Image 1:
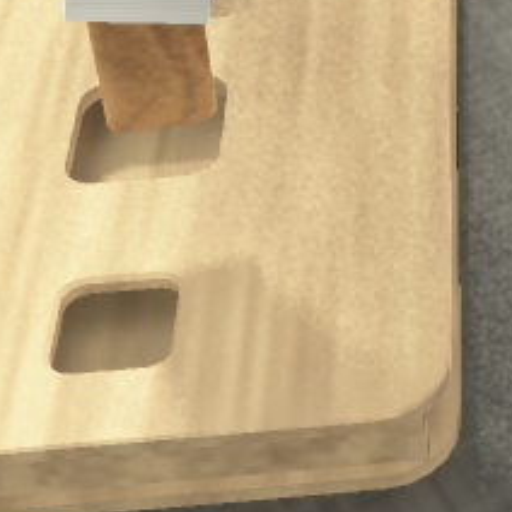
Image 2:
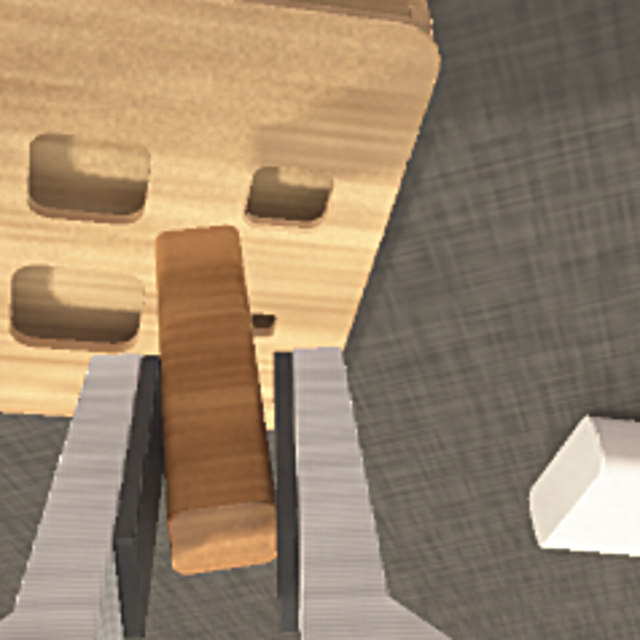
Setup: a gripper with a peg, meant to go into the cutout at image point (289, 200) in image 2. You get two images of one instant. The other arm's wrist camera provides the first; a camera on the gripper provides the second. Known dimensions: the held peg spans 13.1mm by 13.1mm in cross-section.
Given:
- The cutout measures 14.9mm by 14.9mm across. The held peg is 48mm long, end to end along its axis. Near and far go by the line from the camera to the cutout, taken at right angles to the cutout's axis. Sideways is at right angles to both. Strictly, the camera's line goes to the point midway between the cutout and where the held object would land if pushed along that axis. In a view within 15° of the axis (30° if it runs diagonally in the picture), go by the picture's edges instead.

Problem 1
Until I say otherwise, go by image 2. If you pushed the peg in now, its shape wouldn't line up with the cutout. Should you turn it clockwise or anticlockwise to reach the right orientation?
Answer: Turn it clockwise.
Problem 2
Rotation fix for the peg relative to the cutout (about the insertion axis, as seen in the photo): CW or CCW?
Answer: CW
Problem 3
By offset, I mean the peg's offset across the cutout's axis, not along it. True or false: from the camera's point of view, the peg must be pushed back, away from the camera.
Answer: True
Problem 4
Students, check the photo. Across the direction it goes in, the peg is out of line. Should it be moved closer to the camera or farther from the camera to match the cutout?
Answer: Farther
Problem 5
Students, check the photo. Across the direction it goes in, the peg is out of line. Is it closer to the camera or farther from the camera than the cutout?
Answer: Closer
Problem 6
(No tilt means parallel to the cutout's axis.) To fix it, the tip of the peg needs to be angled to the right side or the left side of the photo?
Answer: It needs to be angled to the right side.
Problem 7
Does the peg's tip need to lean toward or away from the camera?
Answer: It needs to lean toward the camera.
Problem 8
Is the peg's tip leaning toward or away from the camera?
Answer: It's leaning away from the camera.
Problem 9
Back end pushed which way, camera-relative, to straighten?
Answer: Away from the camera.
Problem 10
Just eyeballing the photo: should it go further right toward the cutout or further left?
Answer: It should go further right.
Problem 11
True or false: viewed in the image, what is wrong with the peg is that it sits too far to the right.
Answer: False
